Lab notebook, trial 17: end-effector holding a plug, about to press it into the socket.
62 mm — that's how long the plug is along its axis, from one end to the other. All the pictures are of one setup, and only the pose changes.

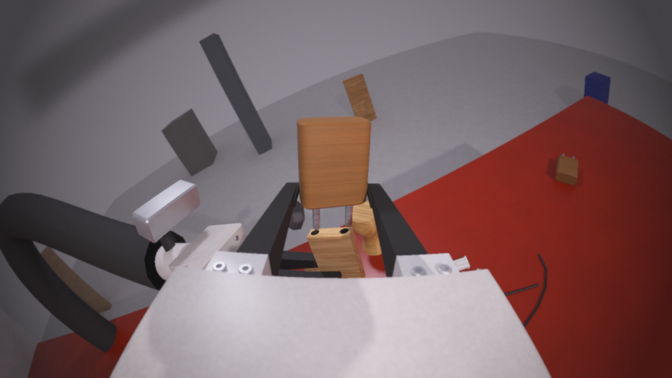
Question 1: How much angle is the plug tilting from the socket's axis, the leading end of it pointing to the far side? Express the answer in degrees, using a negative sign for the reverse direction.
3

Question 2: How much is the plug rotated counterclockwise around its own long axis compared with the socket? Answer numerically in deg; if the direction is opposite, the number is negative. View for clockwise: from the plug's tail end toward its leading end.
29

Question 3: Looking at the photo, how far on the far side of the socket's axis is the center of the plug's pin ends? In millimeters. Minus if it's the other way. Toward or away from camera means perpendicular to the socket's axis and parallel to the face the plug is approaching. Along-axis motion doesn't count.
-2.9

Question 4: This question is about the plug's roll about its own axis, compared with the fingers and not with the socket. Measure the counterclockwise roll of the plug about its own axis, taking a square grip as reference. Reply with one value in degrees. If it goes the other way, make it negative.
14

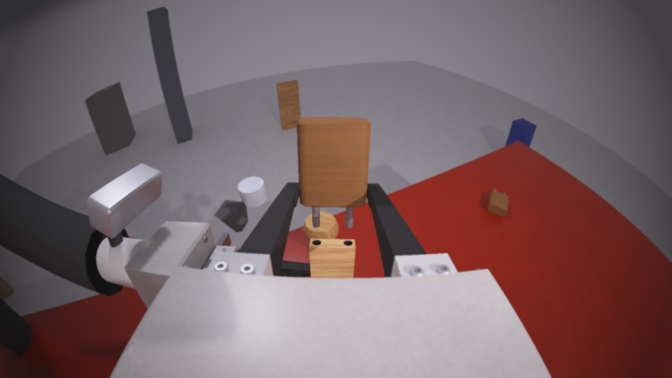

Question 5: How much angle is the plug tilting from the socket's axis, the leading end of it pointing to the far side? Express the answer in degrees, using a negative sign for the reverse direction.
0

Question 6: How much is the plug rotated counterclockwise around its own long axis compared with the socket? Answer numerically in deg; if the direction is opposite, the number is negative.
0

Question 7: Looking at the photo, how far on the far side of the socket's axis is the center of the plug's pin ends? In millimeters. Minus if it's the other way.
0.0

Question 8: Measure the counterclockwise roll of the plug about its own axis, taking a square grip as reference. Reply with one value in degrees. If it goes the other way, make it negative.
0

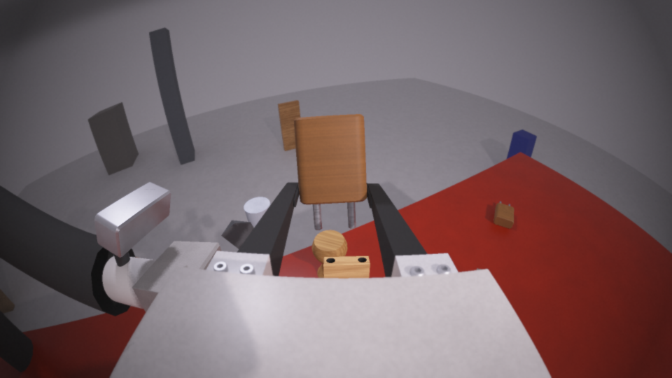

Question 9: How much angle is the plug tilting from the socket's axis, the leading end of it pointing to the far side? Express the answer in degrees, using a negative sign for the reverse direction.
-7

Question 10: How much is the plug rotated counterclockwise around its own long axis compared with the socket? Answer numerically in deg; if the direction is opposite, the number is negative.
0

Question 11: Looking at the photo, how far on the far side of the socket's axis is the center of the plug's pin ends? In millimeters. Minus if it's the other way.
0.5

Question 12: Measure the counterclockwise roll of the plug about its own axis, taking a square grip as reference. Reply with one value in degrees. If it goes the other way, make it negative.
0

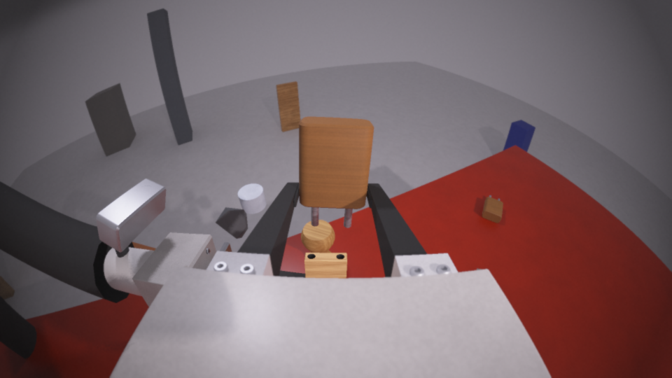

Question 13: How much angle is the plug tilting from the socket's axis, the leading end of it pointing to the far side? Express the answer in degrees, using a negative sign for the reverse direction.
3

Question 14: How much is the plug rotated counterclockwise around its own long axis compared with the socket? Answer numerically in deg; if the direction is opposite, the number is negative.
0

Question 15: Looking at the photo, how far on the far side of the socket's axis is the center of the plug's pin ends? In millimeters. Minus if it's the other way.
-3.7

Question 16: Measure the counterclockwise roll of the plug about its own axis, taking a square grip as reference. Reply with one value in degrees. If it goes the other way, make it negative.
0

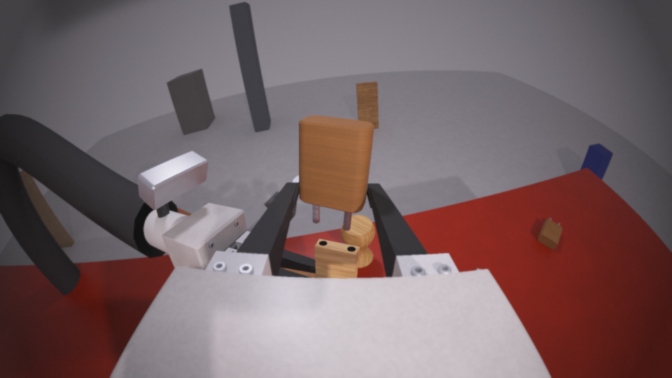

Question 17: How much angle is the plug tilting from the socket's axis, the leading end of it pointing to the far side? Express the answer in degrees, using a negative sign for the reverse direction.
4

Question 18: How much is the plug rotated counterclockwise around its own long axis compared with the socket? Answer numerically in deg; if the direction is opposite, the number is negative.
0

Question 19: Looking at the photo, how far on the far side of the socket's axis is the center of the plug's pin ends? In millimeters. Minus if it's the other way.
-3.8

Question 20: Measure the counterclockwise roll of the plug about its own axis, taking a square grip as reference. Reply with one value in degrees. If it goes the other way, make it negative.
-18

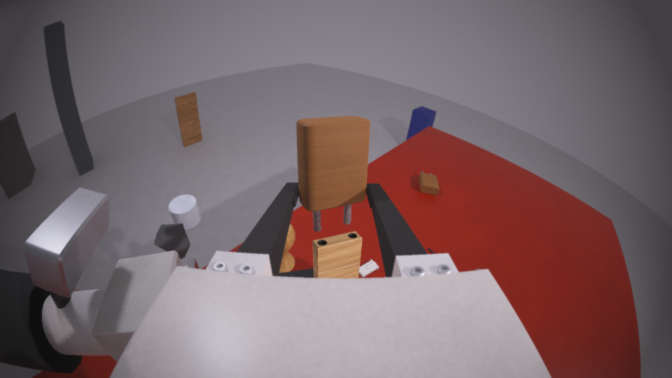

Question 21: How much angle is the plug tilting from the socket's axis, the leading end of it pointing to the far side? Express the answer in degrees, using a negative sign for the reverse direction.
2

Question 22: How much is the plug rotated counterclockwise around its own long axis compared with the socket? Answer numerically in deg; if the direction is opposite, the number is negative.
1

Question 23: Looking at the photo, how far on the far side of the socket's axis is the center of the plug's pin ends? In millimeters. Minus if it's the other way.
6.2

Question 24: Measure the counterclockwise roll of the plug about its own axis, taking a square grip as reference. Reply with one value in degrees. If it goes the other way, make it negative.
25

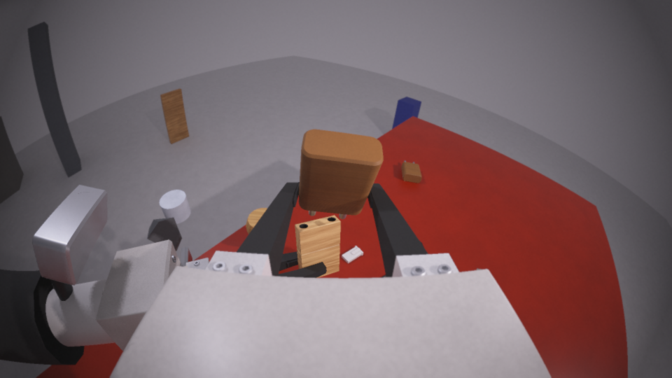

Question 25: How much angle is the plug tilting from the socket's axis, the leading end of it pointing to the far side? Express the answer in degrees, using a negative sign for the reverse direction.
30

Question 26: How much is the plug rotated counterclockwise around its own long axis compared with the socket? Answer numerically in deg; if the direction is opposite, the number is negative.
-27

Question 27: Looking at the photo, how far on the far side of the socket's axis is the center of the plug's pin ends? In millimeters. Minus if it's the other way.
2.5

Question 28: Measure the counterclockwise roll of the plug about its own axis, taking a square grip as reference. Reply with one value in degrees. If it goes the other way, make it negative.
-2

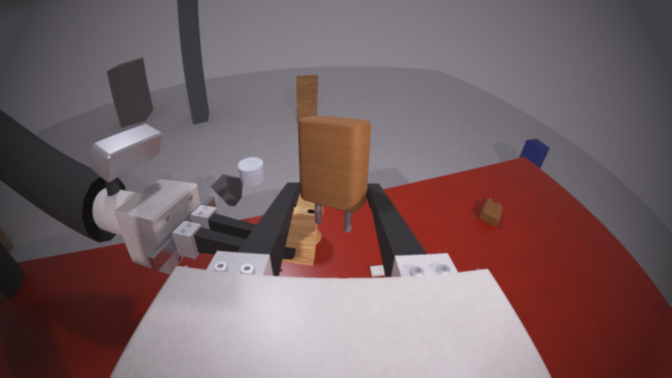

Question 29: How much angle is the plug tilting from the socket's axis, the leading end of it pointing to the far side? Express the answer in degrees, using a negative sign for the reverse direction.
-1

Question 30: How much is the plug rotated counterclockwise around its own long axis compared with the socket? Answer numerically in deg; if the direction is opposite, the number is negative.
-23

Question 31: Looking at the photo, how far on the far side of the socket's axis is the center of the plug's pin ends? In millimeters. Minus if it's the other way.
-19.5

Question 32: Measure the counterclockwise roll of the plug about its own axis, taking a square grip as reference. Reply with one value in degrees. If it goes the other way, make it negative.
-28
